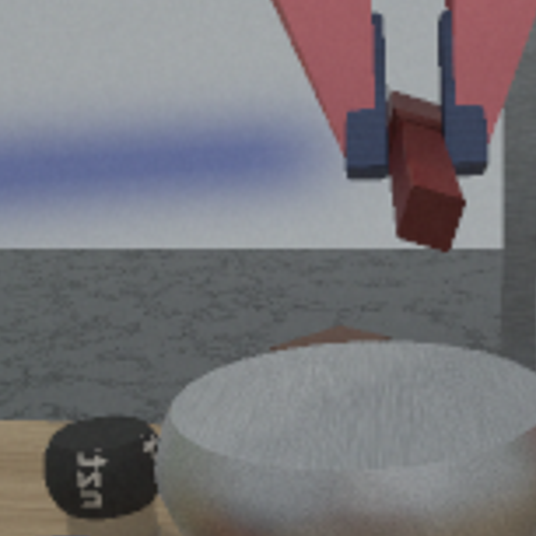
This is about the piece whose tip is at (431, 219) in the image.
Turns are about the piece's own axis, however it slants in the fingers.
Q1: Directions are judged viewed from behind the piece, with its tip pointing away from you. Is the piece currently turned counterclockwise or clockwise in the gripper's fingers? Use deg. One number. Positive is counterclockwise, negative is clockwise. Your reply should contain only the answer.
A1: +18.7

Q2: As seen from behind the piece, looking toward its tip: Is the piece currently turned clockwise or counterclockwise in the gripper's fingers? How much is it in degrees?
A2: 18.7° counterclockwise

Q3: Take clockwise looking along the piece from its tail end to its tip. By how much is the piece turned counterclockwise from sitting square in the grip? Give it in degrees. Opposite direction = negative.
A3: +18.7
